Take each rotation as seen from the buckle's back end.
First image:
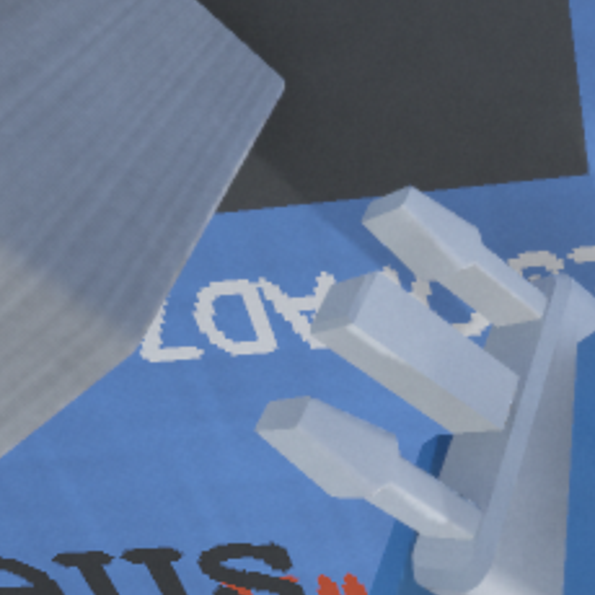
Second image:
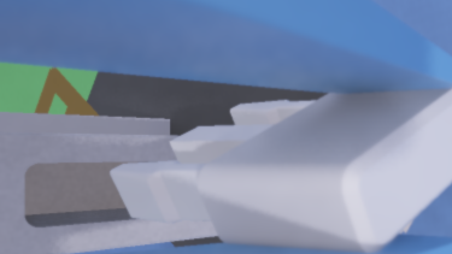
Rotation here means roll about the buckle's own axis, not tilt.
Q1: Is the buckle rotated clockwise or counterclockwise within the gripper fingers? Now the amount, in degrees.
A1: 26° counterclockwise

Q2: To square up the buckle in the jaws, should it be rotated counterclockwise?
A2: no
